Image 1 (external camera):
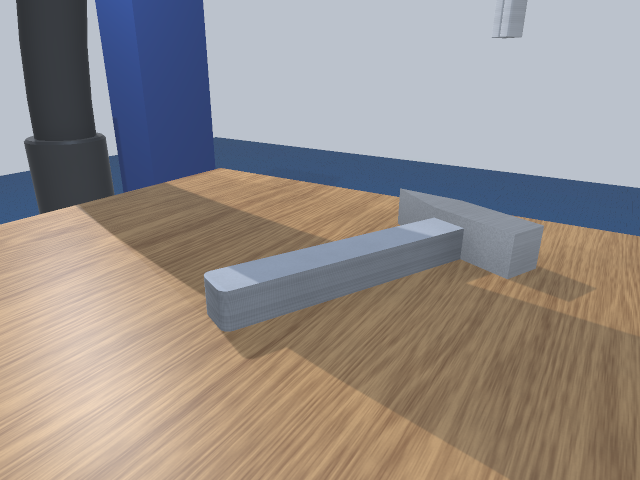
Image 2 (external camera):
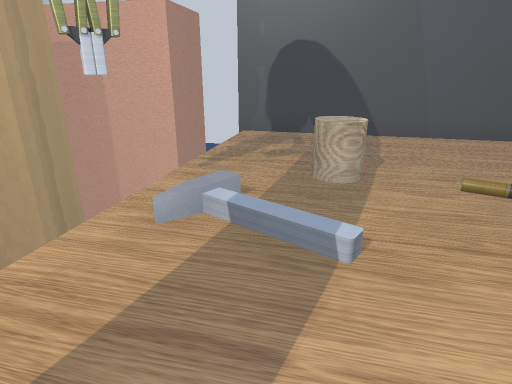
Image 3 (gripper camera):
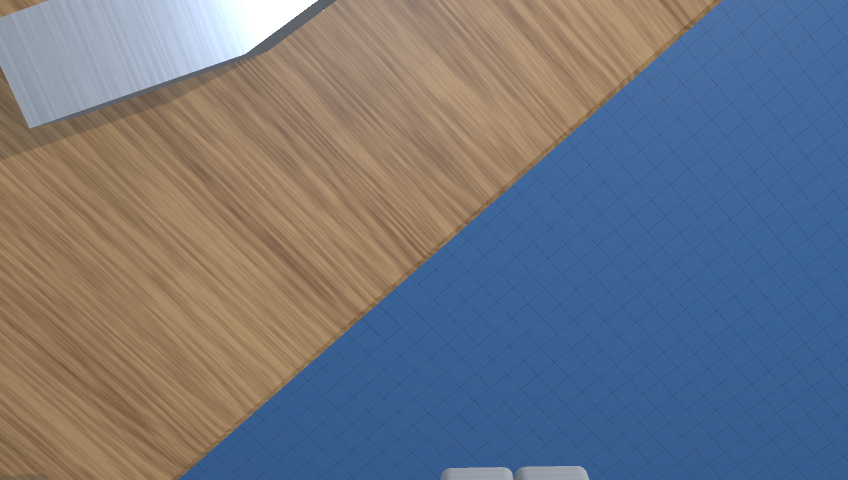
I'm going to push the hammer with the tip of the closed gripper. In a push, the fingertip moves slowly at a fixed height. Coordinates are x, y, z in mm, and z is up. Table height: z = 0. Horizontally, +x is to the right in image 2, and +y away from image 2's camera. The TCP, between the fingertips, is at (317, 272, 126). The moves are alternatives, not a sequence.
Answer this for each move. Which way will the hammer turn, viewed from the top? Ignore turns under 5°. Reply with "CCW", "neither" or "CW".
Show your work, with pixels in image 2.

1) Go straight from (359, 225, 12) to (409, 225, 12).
Center of mass: (209, 194)
Path: (138, 207) to (193, 207)
Looking along the push, its line passes 31 mm right of the center of mass.
Pushing on the right turns it counterclockwise.
Answer: CCW

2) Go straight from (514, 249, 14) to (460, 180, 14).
Center of mass: (209, 194)
Path: (303, 196) to (246, 227)
Looking along the push, its line passes 78 mm left of the center of mass.
Pushing on the left turns it clockwise.
Answer: CW

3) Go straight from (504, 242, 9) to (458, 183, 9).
Center of mass: (209, 194)
Path: (293, 203) to (244, 230)
Looking along the push, its line passes 74 mm left of the center of mass.
Pushing on the left turns it clockwise.
Answer: CW
